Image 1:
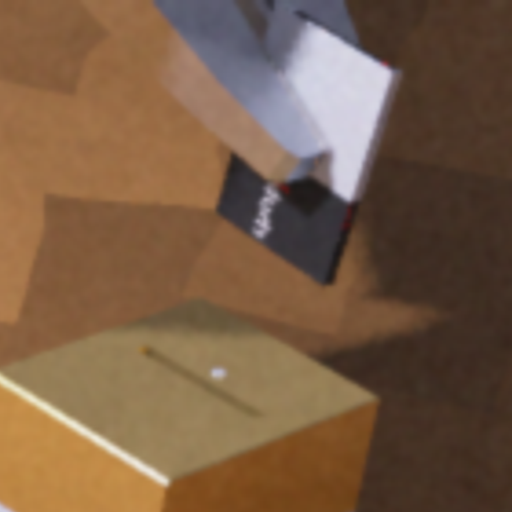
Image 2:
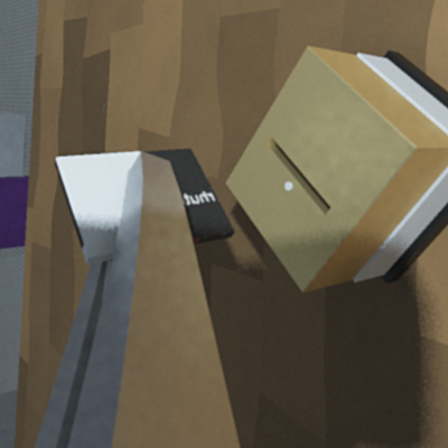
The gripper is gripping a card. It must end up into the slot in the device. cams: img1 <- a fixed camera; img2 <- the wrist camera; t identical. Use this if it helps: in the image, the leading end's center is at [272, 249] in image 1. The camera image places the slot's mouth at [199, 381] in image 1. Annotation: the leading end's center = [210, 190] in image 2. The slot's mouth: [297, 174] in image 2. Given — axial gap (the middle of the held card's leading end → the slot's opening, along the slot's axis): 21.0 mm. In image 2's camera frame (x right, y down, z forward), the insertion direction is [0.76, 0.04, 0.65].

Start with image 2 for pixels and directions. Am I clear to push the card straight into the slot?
Not yet. Tilt the card's rear end 3.0 degrees up in the image and 6.5 degrees toward the camera, pivoting on its leading end. Roll it 5.4 degrees counterclockwise, as seen from its rear end. Shift the card 2.7 mm up in the image and 7.3 mm toward the camera. Then push it straight in.
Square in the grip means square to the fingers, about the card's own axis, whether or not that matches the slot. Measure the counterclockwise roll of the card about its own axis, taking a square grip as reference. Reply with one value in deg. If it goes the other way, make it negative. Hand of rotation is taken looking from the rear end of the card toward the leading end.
-0.1
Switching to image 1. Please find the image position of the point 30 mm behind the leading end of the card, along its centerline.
[333, 50]
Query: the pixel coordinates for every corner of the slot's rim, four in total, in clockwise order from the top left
[136, 349], [147, 345], [265, 414], [254, 419]
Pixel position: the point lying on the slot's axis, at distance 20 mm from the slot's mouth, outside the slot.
[221, 258]
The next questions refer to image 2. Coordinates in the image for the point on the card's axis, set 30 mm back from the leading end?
[80, 206]
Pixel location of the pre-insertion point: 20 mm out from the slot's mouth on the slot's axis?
[235, 176]
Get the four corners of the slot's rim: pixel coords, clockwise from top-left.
[272, 137], [331, 207], [325, 214], [267, 144]
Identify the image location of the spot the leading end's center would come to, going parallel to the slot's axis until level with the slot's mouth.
[275, 186]
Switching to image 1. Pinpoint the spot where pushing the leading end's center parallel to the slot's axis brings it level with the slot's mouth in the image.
[248, 378]
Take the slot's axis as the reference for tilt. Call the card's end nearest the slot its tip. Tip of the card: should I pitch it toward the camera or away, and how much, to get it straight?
Away, 3.8°
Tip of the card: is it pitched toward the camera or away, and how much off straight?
Toward, 3.8°
